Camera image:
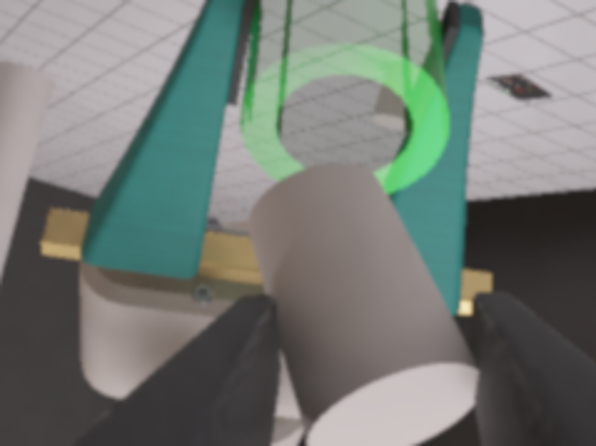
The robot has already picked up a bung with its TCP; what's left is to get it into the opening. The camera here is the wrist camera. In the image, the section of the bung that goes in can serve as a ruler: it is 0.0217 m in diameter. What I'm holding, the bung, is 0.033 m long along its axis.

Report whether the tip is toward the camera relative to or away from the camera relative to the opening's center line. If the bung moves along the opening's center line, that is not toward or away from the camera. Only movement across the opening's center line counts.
toward
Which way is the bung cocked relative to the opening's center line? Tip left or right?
left
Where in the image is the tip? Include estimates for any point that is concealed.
(316, 210)
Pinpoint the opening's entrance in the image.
(344, 128)
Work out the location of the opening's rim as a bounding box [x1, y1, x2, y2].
[275, 74, 413, 176]
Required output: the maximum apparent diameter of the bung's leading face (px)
140 px
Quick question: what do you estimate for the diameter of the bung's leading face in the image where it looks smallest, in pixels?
82 px
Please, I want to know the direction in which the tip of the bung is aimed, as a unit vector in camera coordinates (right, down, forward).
[-0.33, -0.76, 0.56]
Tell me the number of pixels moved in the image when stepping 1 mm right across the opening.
6.2
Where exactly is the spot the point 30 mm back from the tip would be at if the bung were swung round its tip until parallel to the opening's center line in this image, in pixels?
(308, 391)
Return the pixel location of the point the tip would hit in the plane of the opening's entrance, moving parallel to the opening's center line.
(320, 115)
